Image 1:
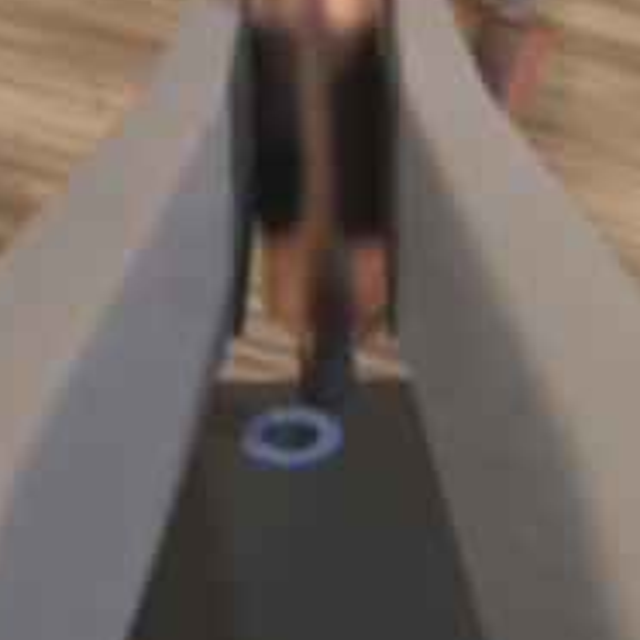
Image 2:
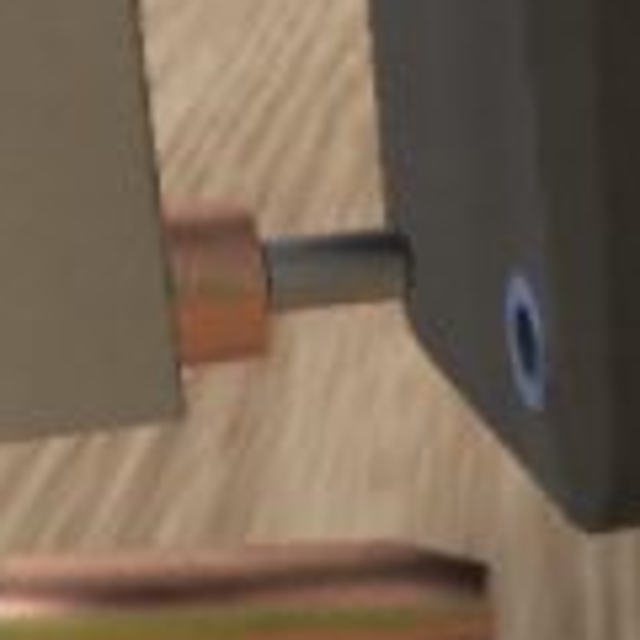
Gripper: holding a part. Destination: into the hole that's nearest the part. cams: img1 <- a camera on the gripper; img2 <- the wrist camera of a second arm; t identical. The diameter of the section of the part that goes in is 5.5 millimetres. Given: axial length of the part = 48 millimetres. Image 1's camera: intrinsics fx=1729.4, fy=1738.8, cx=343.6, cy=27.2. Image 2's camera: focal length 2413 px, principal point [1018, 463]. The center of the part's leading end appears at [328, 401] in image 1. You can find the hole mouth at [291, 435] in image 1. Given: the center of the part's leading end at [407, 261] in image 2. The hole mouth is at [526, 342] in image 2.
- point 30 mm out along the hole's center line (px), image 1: [283, 160]
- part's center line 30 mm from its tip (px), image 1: [317, 111]
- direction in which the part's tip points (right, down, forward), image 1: [0.03, 0.94, 0.33]
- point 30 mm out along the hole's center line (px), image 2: [95, 396]
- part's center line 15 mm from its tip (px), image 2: [193, 283]
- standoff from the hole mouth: 7.4 mm
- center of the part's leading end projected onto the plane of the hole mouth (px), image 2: [507, 251]
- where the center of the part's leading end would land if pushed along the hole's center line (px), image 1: [329, 468]
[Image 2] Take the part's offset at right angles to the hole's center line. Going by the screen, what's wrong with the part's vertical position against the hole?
It's high
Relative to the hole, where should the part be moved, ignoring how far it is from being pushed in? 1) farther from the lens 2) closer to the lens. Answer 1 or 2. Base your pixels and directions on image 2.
2
